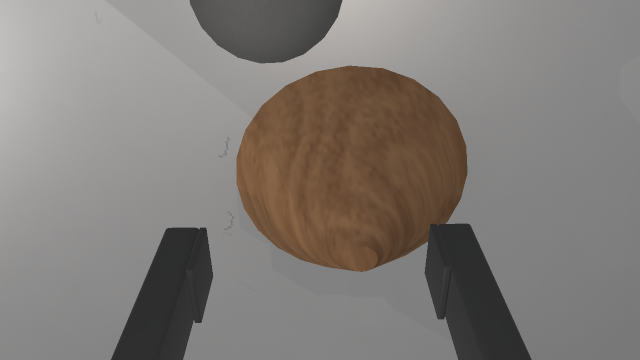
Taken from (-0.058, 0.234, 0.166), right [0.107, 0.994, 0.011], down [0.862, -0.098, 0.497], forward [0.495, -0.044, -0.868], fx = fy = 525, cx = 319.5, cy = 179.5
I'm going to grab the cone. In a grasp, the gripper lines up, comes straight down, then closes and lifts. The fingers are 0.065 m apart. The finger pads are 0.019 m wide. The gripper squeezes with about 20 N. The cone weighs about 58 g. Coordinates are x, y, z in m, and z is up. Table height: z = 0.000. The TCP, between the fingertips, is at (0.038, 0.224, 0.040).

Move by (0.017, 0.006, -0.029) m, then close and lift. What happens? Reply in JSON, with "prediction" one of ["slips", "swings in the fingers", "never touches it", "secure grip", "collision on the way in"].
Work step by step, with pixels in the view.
Open fingertips: (250, 239) and (429, 236)
Their height above the table: 0.011 m
Way in: a finger hits the cone at (434, 221).
Answer: {"prediction": "collision on the way in"}

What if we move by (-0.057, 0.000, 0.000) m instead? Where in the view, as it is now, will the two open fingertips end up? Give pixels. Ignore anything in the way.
(160, 66) and (425, 62)

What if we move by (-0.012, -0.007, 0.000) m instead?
(177, 221) and (401, 218)

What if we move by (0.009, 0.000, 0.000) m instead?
(216, 274) and (427, 271)

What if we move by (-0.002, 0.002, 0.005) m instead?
(213, 256) and (437, 253)

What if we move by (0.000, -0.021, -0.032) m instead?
(167, 201) and (351, 199)

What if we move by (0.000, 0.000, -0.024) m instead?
(222, 208) and (413, 205)
